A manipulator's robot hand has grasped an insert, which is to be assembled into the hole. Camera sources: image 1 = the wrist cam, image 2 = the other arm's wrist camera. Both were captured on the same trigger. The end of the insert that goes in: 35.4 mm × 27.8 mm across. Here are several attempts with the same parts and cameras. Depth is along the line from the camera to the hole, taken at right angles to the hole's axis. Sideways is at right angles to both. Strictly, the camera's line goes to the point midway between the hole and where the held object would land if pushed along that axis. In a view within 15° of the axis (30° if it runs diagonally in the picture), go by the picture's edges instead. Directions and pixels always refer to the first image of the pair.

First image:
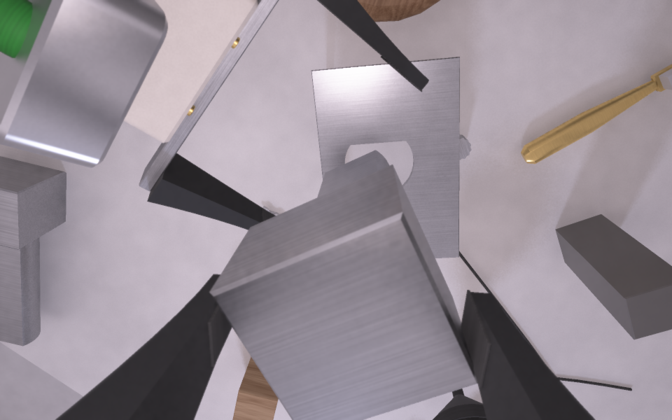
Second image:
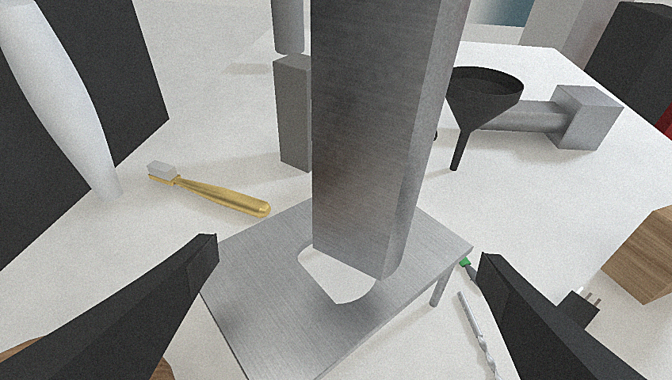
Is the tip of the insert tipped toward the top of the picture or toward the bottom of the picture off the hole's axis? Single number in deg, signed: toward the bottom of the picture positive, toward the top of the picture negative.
0.0

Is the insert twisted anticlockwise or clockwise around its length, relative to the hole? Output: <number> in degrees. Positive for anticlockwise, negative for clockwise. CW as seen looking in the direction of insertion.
20.6

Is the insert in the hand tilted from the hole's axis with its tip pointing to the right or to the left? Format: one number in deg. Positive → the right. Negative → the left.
0.0

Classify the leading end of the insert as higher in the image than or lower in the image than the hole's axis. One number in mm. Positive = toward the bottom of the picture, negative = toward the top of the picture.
1.8

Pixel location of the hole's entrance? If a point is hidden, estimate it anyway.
(379, 163)

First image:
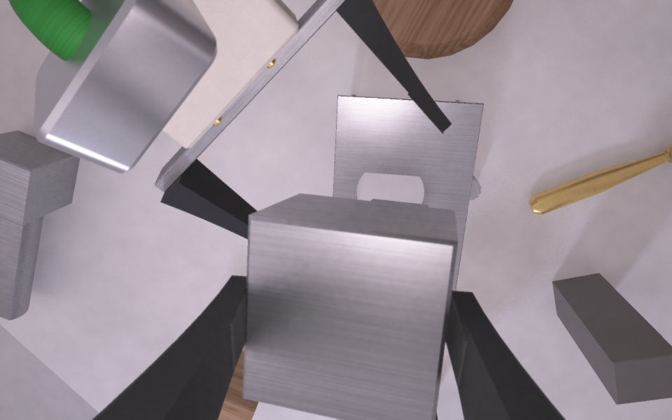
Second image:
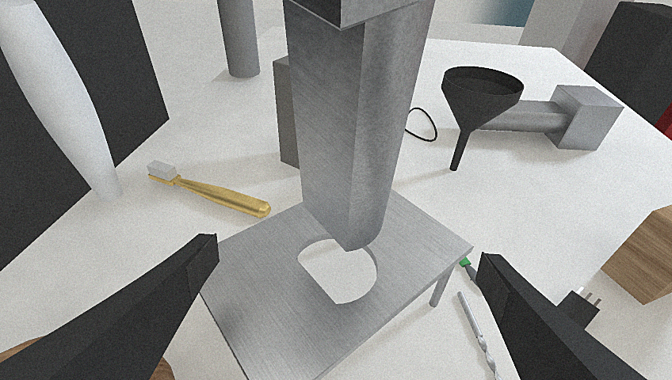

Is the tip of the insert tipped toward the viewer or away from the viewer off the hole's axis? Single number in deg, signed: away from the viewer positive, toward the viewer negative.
9.0

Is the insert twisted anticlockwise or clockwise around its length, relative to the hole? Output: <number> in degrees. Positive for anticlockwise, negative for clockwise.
0.0

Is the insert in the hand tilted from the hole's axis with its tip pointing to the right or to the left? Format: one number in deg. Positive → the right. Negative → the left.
6.8

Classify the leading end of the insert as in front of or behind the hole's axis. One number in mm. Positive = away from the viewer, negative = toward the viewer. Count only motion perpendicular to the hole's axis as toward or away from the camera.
7.1

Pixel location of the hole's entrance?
(390, 194)

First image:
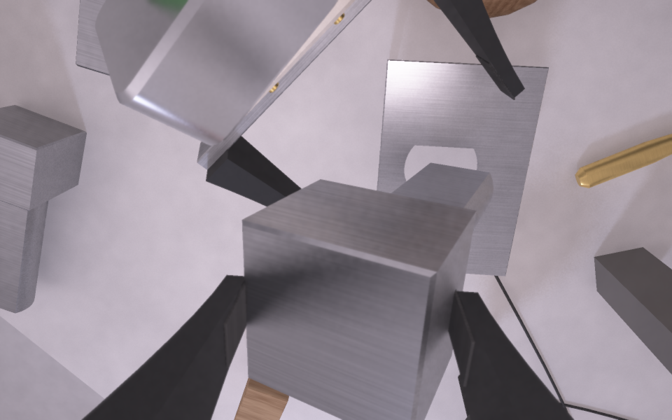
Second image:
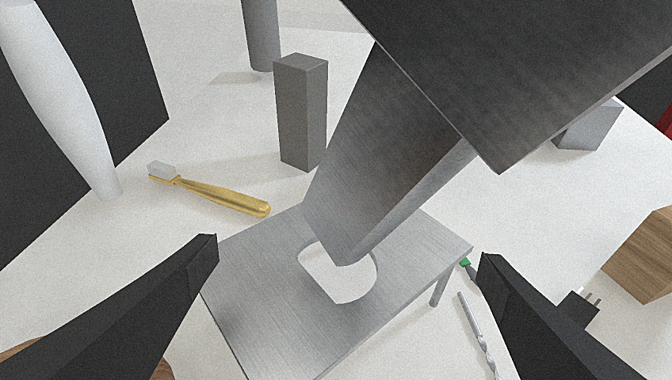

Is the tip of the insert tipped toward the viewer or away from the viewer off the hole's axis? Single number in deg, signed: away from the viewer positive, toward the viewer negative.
14.2

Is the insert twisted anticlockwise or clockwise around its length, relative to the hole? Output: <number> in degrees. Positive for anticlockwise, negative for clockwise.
0.0

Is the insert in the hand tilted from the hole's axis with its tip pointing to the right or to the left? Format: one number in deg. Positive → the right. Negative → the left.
19.4

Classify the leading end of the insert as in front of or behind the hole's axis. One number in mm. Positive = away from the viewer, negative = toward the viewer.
5.6

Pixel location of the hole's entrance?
(441, 169)
